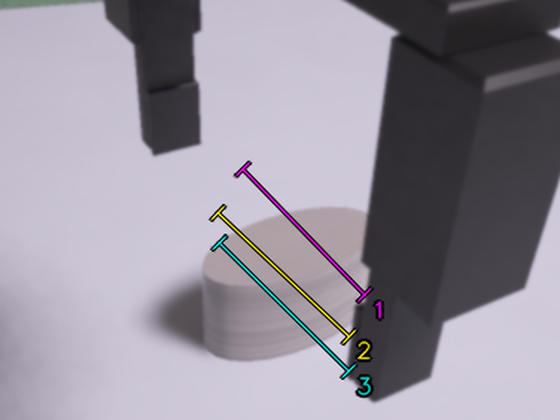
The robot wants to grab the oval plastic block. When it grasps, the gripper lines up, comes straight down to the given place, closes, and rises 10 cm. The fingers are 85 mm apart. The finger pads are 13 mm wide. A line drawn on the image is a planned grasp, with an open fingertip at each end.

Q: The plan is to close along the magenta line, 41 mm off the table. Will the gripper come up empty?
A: Yes
